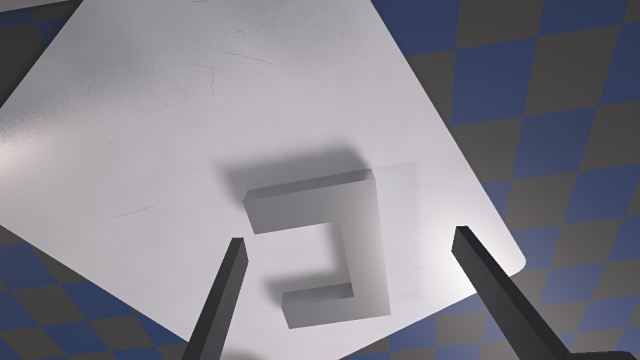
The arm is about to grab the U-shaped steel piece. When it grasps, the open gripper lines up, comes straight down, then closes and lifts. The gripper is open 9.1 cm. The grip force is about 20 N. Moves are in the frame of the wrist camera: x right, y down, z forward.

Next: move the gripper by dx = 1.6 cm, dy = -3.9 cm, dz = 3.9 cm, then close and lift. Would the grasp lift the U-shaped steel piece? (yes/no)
no
